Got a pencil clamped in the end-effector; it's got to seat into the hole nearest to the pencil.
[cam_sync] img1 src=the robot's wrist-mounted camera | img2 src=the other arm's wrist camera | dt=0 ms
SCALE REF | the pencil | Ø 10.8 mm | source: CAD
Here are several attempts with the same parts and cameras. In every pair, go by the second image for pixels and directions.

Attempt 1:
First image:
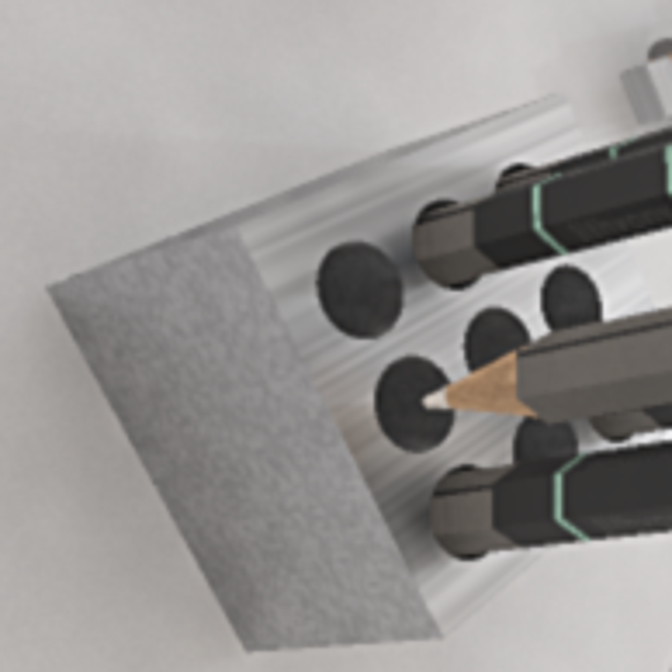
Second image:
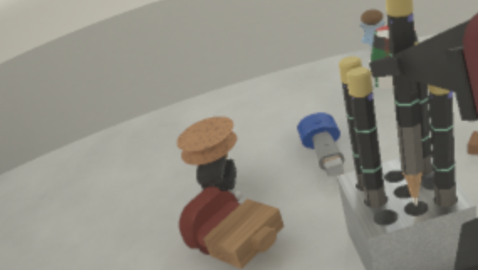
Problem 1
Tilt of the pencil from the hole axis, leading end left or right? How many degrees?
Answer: 0 degrees

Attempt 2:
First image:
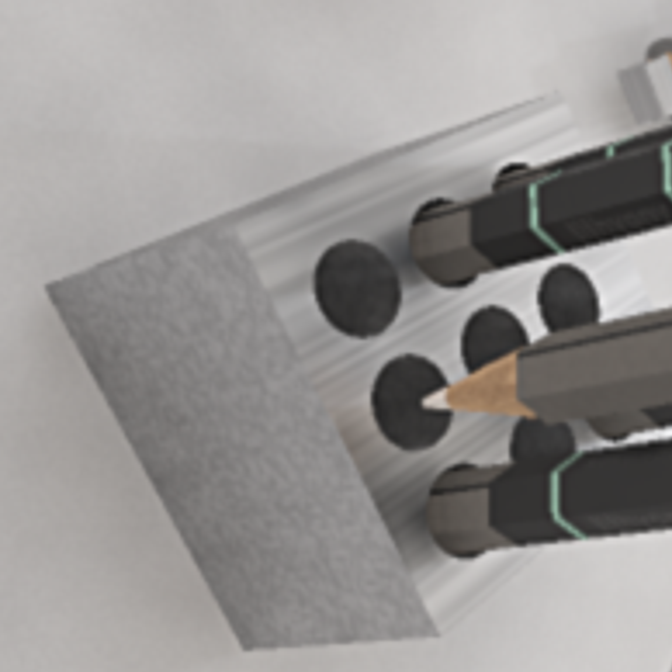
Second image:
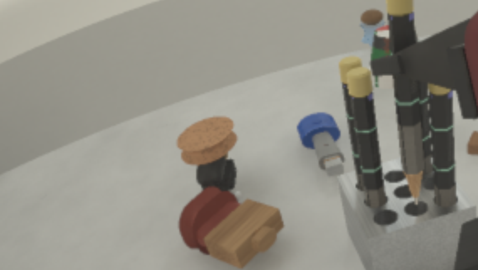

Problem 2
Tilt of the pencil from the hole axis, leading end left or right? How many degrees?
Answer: 0 degrees

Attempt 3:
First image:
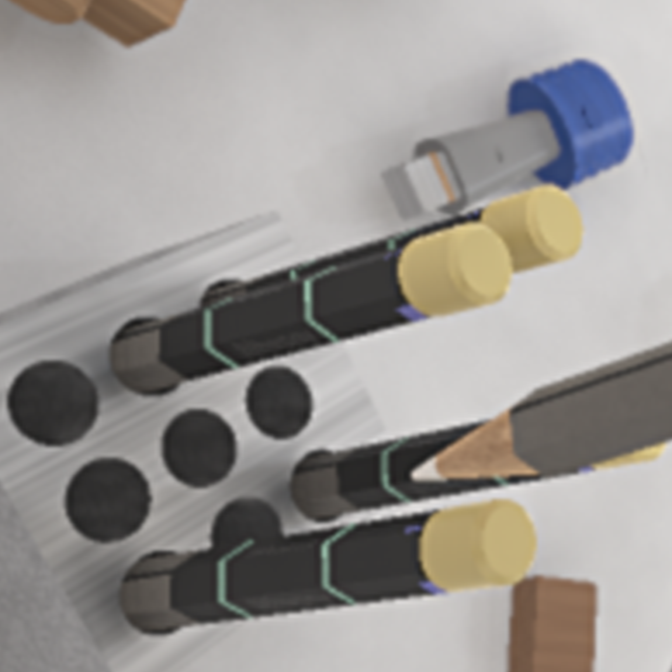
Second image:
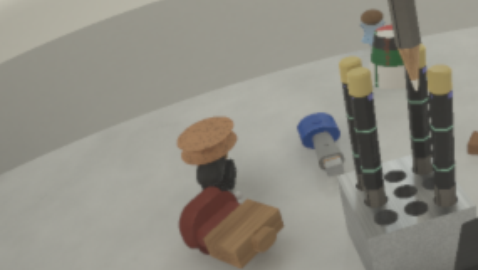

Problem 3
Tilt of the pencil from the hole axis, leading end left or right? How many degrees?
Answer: 6 degrees right

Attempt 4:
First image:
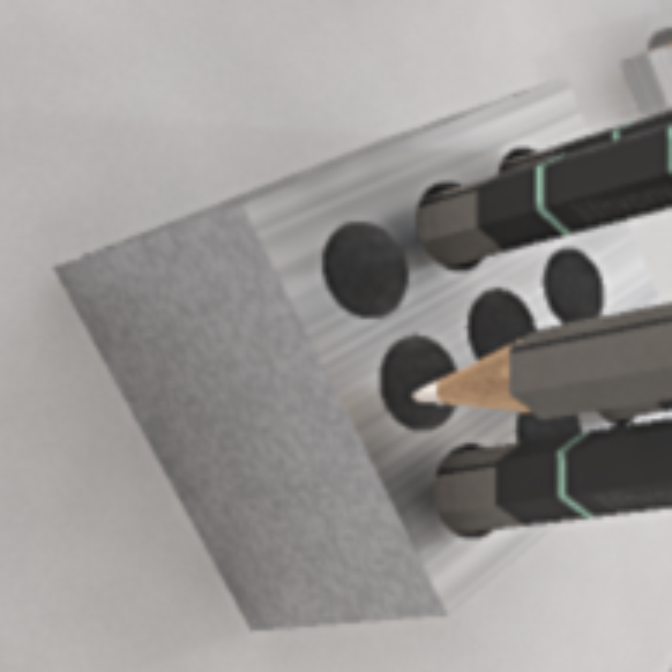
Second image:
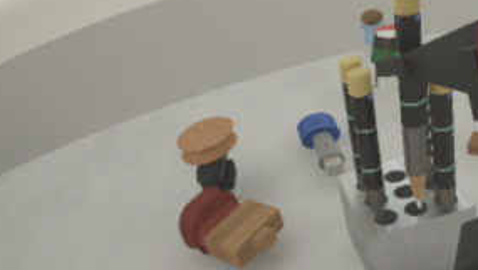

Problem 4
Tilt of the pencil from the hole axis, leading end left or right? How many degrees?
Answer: 1 degree left
